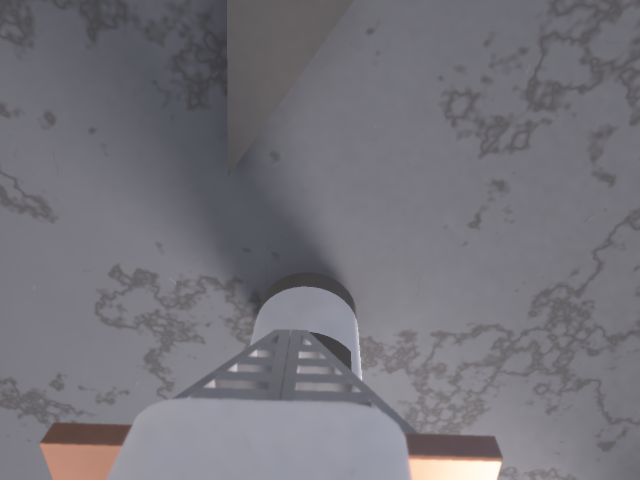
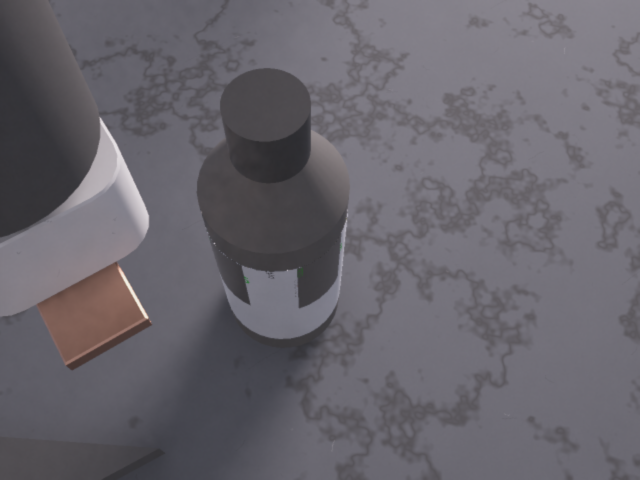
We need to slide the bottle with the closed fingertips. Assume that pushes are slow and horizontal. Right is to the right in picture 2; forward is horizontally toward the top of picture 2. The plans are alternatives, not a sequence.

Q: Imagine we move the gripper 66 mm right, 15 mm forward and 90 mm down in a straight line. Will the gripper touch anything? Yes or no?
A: Yes

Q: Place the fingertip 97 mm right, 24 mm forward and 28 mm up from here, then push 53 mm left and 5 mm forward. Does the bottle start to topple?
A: Yes
